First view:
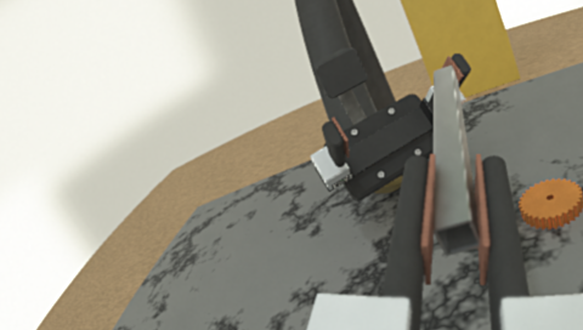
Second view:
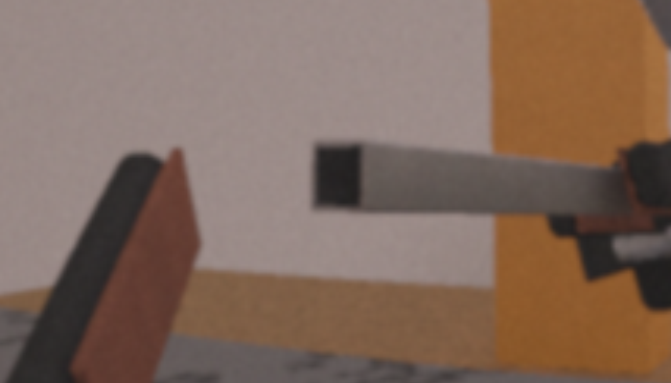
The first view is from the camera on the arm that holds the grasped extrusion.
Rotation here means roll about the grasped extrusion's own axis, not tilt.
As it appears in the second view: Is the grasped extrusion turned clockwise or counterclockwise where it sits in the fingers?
clockwise
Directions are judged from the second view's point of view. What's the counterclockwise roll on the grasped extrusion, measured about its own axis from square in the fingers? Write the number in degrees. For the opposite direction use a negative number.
-18.6
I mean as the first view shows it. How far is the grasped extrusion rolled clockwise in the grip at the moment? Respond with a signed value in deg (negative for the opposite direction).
-18.6
